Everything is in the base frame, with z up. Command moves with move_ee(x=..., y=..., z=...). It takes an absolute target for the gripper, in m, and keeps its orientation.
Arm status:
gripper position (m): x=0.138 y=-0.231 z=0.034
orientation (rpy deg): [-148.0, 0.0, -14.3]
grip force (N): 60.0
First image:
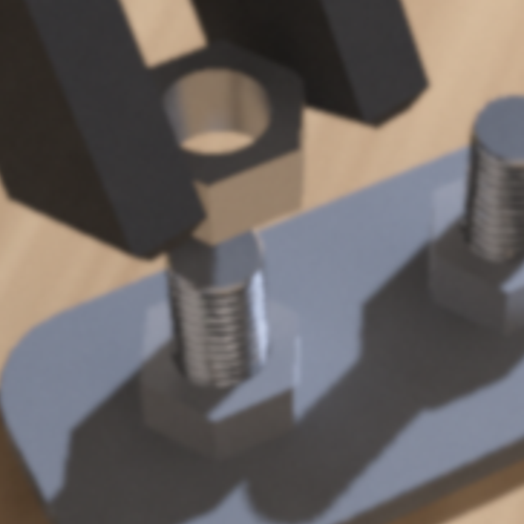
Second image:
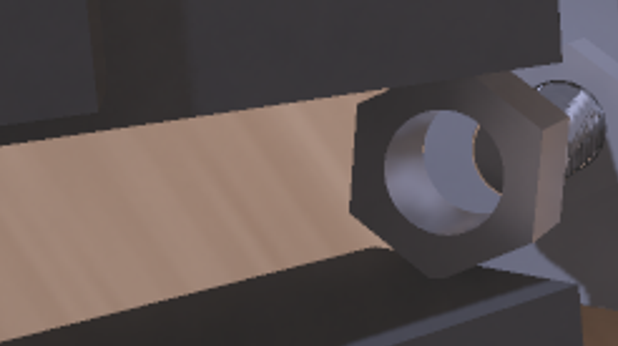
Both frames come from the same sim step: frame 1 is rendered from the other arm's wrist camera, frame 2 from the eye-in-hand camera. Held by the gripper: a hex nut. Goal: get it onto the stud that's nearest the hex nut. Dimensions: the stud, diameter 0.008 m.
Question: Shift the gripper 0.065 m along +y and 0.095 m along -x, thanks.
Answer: move_ee(x=0.043, y=-0.166, z=0.034)
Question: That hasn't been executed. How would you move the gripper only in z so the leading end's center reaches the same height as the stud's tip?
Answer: move_ee(x=0.138, y=-0.231, z=0.025)
